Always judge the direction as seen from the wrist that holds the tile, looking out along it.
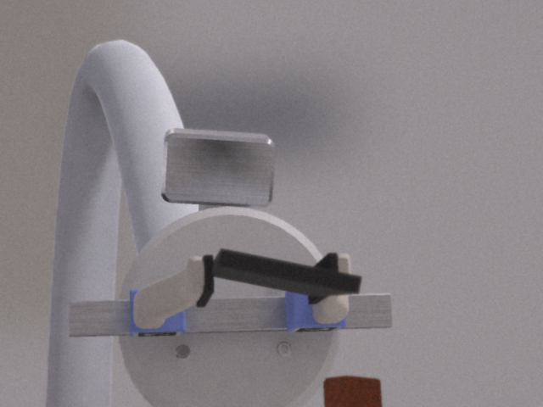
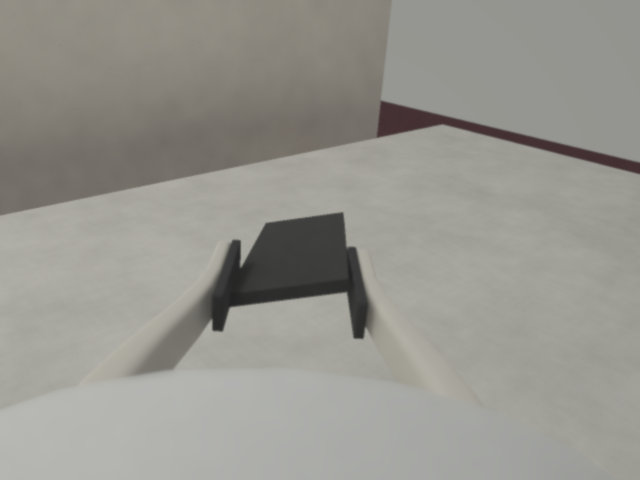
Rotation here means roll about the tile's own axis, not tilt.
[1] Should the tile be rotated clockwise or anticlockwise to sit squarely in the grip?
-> Clockwise
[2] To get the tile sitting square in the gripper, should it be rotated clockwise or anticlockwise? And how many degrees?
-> 12° clockwise
